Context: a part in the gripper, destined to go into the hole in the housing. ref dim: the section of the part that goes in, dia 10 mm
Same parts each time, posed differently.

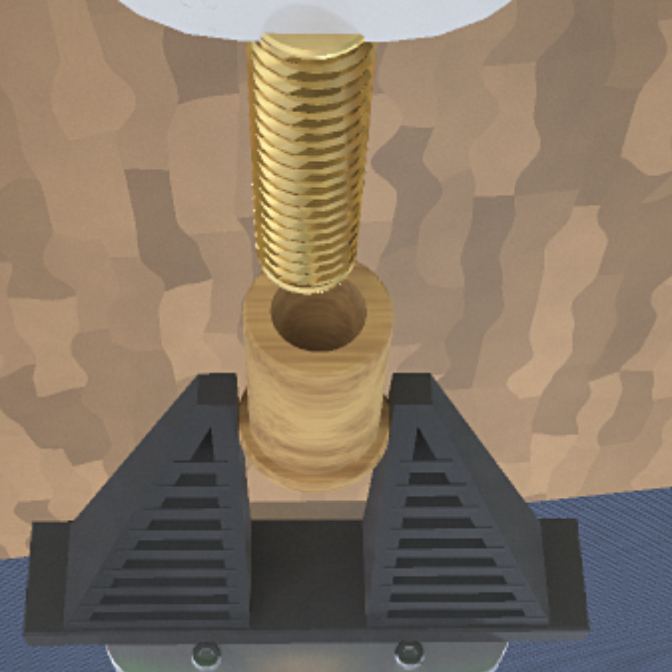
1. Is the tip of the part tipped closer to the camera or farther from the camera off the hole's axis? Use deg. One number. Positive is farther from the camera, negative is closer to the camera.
3
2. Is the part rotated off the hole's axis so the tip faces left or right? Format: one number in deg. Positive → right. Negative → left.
0
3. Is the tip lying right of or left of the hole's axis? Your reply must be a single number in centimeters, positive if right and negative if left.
-0.14
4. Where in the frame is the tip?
(306, 252)
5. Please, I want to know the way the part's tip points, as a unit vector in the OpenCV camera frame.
[-0.03, 0.34, 0.94]

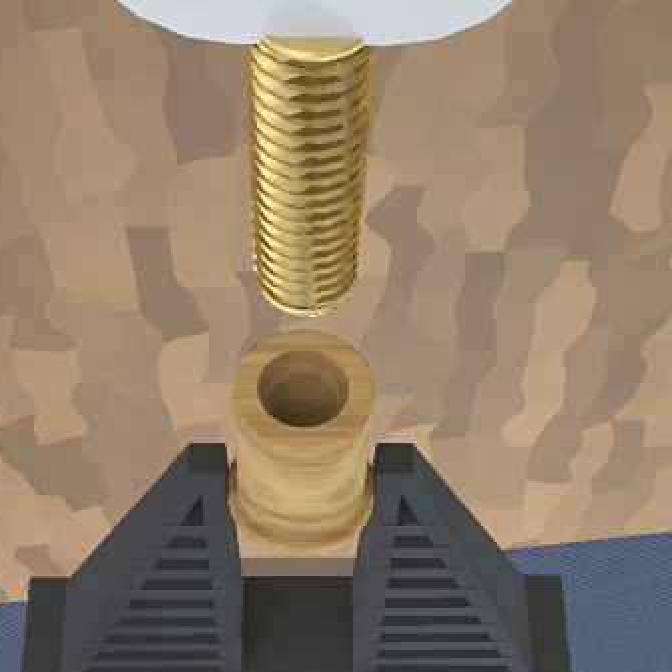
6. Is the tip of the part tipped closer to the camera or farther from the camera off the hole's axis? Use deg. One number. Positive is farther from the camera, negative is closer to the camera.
0
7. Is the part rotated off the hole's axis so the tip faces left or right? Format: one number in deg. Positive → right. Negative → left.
0
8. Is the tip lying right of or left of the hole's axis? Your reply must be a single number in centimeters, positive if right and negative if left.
0.00
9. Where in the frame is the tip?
(305, 277)
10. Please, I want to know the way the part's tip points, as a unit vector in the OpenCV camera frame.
[-0.03, 0.41, 0.91]

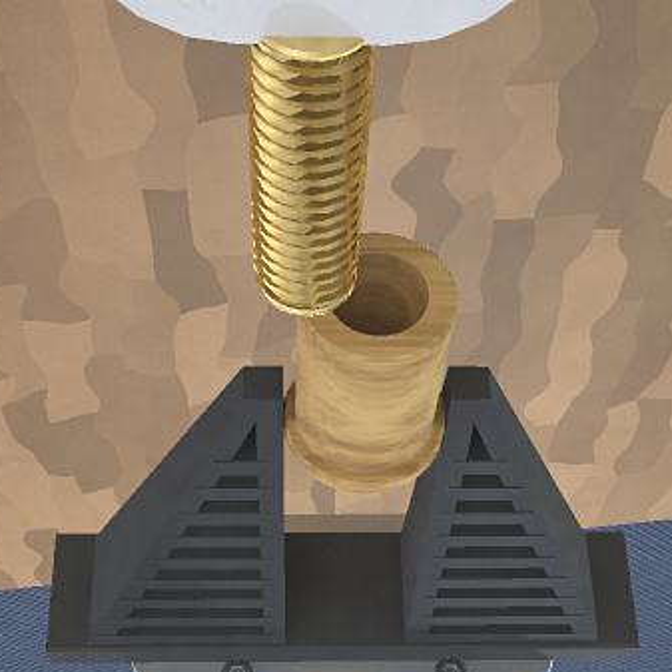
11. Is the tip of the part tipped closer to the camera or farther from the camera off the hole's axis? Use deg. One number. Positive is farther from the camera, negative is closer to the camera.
0
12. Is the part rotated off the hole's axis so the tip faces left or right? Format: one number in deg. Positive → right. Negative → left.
0
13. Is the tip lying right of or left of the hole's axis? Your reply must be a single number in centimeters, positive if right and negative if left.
-0.71
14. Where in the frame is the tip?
(305, 276)
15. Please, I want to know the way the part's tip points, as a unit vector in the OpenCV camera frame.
[-0.03, 0.41, 0.91]

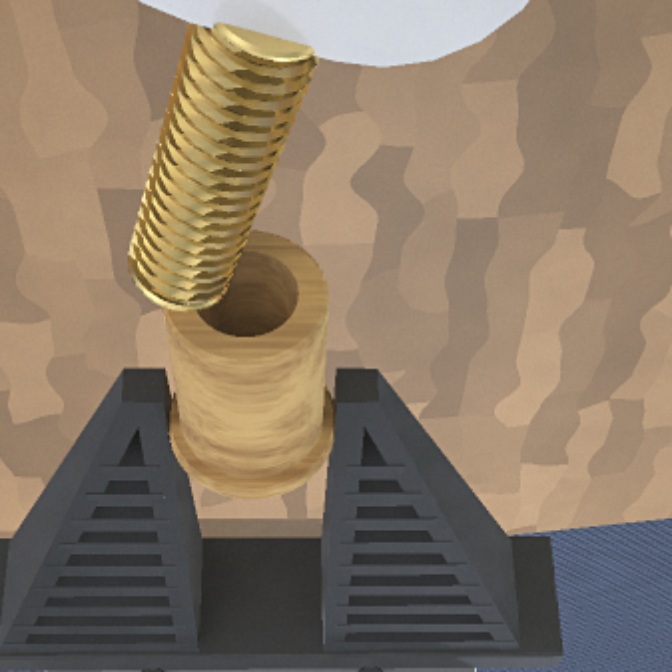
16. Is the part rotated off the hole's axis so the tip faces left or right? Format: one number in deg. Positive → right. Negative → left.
-17
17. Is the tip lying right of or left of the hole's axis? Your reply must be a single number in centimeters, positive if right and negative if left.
-0.62
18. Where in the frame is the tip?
(177, 271)
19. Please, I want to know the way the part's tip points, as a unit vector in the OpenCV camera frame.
[-0.32, 0.41, 0.85]

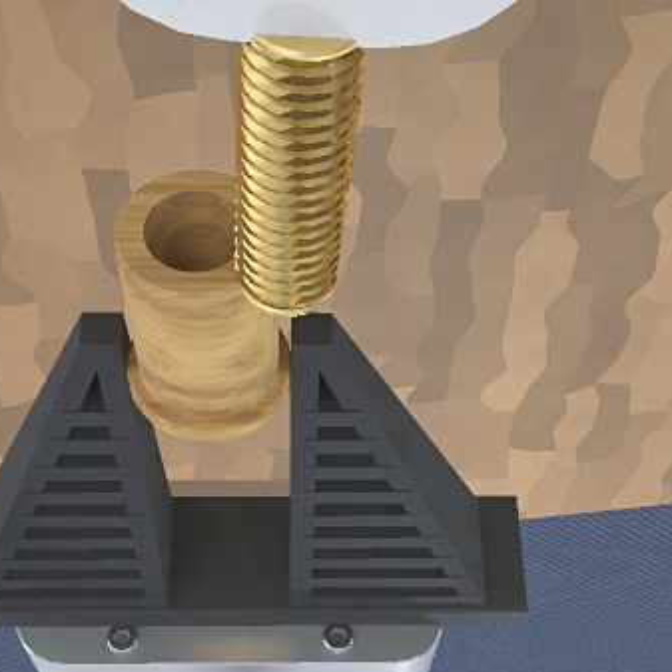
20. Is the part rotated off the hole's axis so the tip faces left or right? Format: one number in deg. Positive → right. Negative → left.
-3
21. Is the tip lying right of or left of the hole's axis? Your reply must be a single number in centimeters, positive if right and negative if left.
0.85
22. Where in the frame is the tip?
(286, 276)
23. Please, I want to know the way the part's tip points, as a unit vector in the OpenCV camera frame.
[-0.07, 0.41, 0.91]

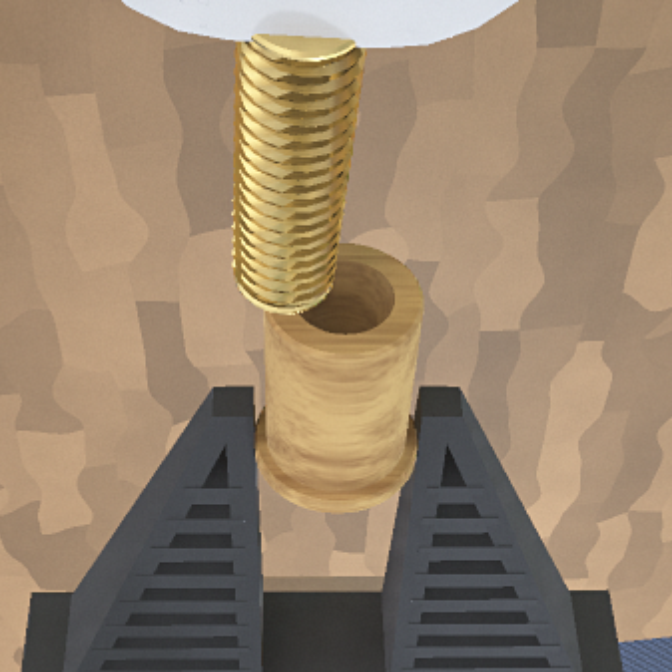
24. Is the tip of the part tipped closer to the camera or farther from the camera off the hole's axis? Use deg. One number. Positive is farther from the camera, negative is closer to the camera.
8
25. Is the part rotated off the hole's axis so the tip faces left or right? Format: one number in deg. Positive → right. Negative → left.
-3
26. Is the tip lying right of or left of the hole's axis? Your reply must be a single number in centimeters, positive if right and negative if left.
-0.60
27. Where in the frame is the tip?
(283, 274)
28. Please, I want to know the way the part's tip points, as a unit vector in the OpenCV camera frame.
[-0.08, 0.41, 0.91]

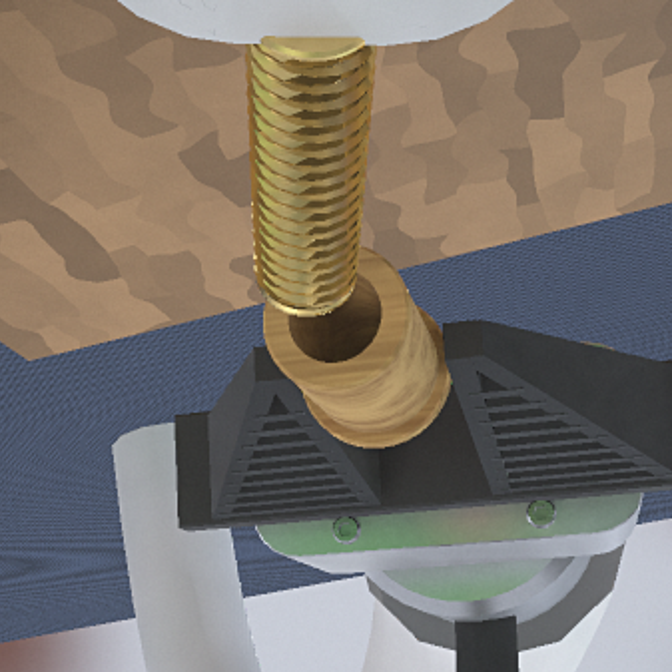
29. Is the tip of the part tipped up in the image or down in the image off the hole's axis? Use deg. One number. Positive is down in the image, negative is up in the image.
19
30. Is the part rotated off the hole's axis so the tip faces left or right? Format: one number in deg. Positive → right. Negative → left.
-14
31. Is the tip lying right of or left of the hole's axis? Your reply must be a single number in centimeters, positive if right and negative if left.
0.00
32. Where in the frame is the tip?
(305, 277)
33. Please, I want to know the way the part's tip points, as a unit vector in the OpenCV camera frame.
[-0.03, 0.41, 0.91]

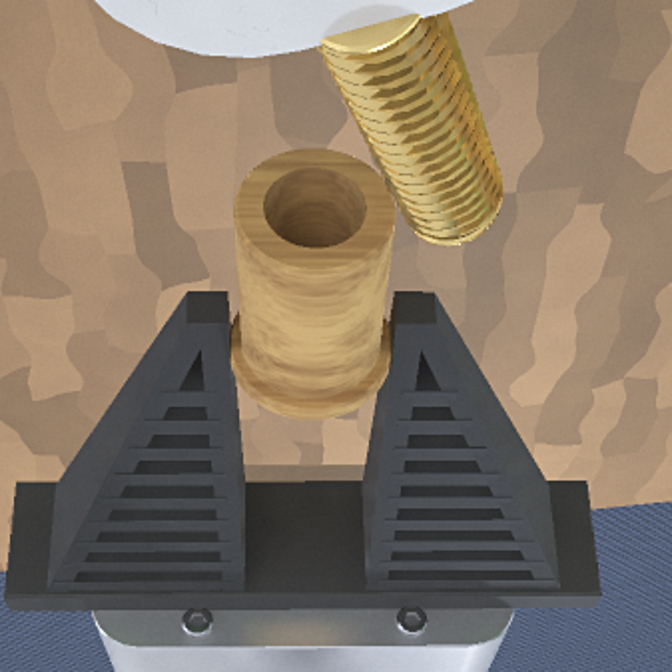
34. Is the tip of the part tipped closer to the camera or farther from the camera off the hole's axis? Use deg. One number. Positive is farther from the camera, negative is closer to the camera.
14
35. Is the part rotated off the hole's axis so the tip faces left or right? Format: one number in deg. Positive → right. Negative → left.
19
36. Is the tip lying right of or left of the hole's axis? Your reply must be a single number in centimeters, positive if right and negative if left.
1.34
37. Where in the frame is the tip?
(454, 200)
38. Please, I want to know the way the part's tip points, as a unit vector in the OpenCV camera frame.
[0.32, 0.20, 0.93]
